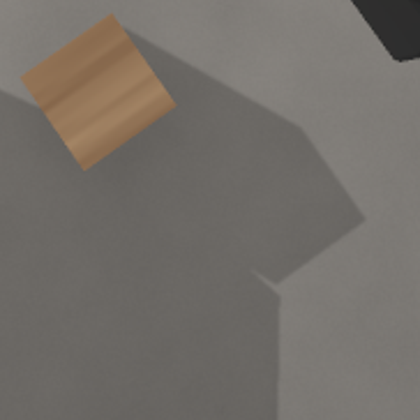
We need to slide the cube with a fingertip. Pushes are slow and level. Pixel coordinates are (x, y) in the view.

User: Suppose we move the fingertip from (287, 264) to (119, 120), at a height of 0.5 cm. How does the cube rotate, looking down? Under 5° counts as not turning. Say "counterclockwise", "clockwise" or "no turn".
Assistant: no turn
